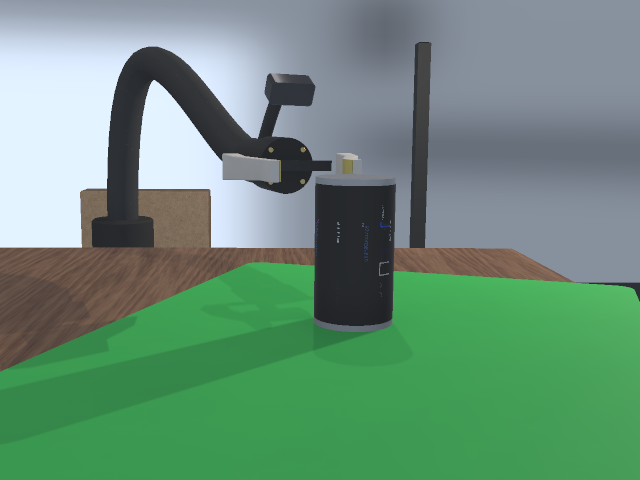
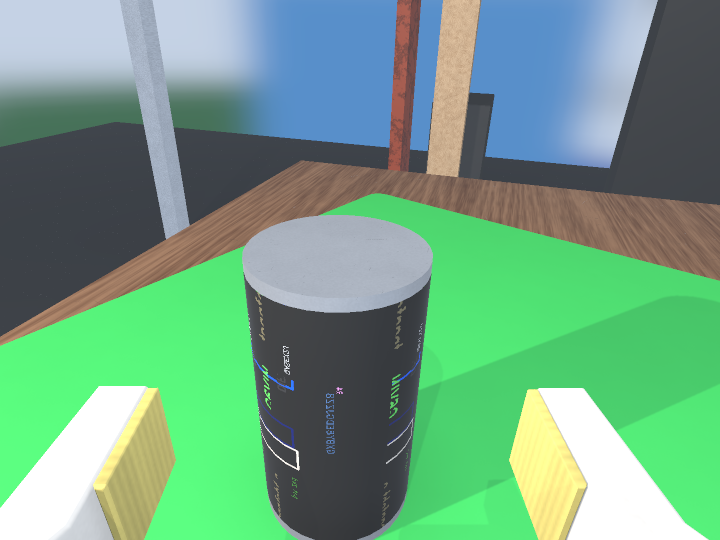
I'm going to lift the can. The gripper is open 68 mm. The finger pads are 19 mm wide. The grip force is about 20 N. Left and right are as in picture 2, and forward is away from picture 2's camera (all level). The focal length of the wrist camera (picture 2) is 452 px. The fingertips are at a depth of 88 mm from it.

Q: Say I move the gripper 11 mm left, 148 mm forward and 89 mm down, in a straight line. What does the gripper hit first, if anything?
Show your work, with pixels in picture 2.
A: Path of the gripper's tip: (344, 425) to (331, 338)
Height above the table: 122 mm to 33 mm
After 89 mm, a finger hits the can at (423, 341).
Answer: The can
